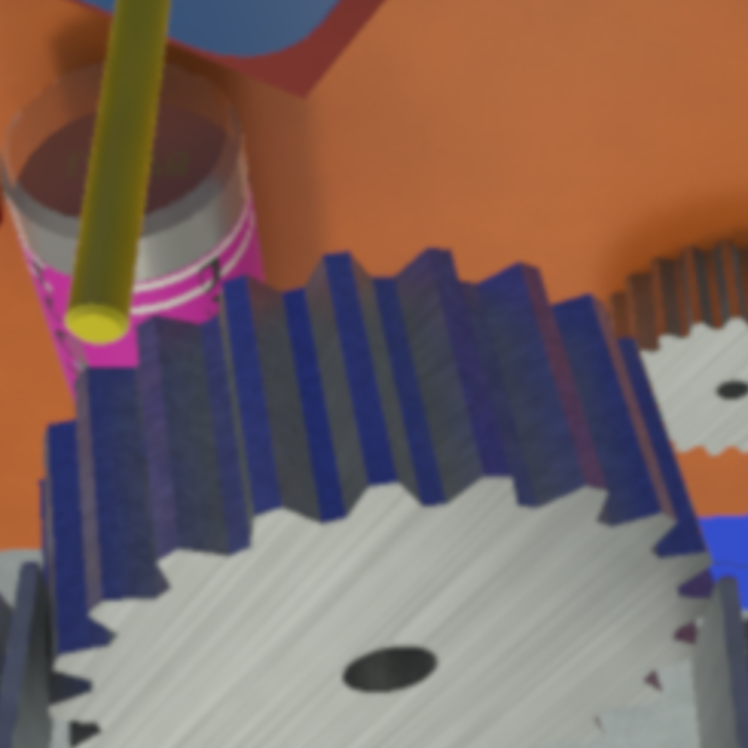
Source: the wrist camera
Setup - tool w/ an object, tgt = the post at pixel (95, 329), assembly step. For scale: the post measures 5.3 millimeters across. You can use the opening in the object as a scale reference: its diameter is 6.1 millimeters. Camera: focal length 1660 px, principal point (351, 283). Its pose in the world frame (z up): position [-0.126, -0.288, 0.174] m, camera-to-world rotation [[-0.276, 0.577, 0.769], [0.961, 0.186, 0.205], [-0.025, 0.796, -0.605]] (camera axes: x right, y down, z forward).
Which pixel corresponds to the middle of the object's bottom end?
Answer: (348, 452)

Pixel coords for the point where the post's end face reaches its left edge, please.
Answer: (71, 327)

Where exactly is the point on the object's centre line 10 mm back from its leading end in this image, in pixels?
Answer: (373, 580)

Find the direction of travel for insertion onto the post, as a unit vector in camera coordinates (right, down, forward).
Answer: [0.02, -0.80, 0.61]

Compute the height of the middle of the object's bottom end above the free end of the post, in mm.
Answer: 21.1

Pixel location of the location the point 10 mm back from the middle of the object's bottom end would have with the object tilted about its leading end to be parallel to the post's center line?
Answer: (344, 586)

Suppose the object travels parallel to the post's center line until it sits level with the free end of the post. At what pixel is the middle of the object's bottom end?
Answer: (356, 213)

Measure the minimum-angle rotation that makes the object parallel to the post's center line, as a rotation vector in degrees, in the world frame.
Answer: [9, 6, 0]

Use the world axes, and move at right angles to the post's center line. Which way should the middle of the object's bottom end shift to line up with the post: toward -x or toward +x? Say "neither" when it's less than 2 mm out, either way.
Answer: +x

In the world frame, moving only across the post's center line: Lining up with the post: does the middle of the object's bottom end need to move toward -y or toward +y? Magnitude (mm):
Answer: 16.4 mm -y

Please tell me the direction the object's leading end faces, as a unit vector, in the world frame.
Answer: [0.10, -0.16, -0.98]

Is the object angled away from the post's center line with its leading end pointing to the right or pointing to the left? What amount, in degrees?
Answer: 10° left

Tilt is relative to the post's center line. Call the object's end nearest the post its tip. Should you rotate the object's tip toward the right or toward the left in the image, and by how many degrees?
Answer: Toward the right, 10°

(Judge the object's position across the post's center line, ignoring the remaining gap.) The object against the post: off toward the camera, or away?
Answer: toward the camera

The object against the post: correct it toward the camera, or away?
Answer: away

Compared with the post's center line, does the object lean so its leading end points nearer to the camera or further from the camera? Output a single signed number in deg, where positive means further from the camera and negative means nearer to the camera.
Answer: 4

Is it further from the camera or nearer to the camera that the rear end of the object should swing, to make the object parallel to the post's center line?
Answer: Further
